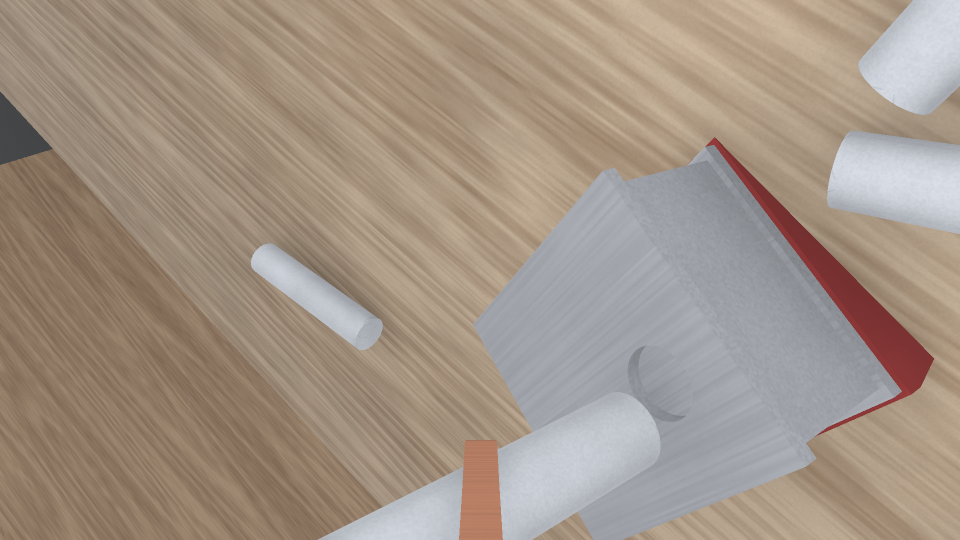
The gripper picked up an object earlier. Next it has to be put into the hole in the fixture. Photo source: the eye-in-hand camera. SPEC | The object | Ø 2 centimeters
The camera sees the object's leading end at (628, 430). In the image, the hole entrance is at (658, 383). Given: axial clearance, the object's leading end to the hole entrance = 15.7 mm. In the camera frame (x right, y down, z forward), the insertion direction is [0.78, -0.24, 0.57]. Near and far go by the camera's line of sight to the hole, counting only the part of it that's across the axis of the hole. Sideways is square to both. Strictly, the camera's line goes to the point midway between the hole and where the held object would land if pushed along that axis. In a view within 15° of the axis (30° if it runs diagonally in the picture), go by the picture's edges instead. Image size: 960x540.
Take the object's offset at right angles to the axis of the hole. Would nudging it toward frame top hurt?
No
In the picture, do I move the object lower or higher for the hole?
Move it higher in the picture.
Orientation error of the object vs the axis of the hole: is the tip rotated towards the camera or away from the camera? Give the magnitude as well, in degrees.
0°
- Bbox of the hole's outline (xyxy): [627, 345, 692, 422]
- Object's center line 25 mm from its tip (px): (556, 470)
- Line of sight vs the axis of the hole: 45°
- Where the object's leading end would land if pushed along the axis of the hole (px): (667, 407)
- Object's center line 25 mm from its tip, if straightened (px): (556, 470)
